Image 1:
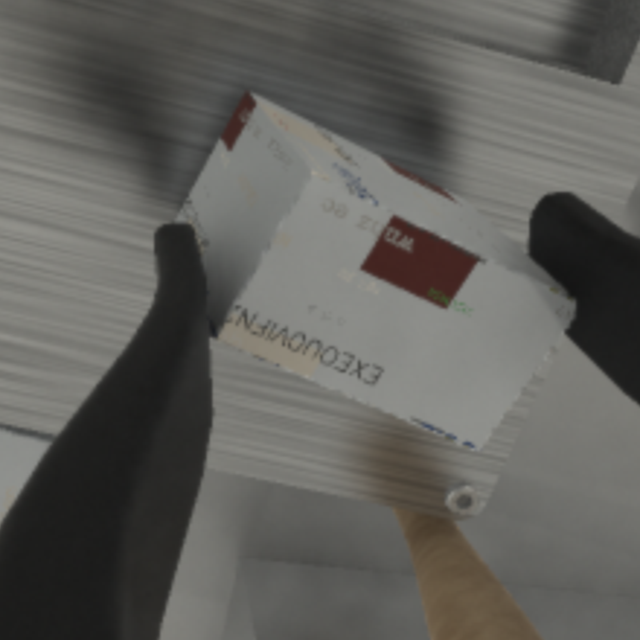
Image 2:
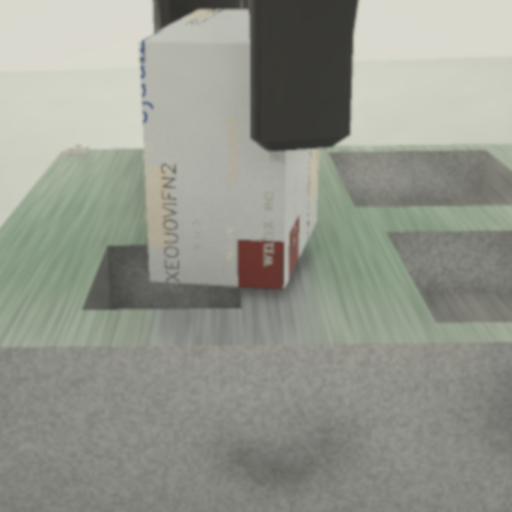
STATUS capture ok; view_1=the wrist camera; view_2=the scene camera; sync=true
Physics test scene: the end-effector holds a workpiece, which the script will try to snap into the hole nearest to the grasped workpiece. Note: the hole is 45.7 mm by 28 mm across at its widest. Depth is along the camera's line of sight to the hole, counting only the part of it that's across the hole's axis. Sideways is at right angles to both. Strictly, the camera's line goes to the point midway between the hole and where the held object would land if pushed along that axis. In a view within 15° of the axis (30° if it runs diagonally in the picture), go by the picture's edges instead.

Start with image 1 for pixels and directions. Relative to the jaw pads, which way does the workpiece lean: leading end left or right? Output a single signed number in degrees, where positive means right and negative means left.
-3
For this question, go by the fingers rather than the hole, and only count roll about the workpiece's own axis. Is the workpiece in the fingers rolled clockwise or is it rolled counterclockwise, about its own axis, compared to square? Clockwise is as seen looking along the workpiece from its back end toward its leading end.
Clockwise
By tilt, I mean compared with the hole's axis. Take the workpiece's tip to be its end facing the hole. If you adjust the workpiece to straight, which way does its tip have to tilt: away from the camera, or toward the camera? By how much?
Away from the camera, 3 degrees
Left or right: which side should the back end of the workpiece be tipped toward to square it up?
Left
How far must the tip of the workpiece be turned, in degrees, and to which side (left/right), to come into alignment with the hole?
2 degrees, right
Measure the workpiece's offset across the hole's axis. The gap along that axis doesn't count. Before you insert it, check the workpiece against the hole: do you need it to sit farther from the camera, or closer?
Farther
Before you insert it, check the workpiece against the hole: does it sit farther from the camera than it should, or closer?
Closer
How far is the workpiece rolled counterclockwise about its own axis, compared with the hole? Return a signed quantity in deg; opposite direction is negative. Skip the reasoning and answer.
-12
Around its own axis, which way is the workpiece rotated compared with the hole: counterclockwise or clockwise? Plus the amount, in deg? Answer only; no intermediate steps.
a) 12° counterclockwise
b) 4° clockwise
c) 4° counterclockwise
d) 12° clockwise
d
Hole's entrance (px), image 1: (341, 292)
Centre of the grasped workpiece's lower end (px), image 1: (319, 211)
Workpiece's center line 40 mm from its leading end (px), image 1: (394, 313)
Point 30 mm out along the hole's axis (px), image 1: (384, 371)
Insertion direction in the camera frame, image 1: [-0.03, -0.39, 0.92]
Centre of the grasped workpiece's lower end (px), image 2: (239, 250)
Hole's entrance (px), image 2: (168, 273)
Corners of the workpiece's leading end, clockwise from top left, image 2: (202, 217), (316, 222), (284, 290), (150, 282)
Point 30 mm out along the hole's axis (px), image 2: (162, 113)
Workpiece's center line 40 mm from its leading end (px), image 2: (237, 40)
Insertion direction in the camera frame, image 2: [0.02, 0.92, 0.40]
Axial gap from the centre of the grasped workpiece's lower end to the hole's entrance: 2.0 mm
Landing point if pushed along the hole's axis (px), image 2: (239, 260)
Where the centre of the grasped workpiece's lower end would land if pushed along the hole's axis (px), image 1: (317, 207)
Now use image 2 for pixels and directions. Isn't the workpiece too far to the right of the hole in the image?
Yes
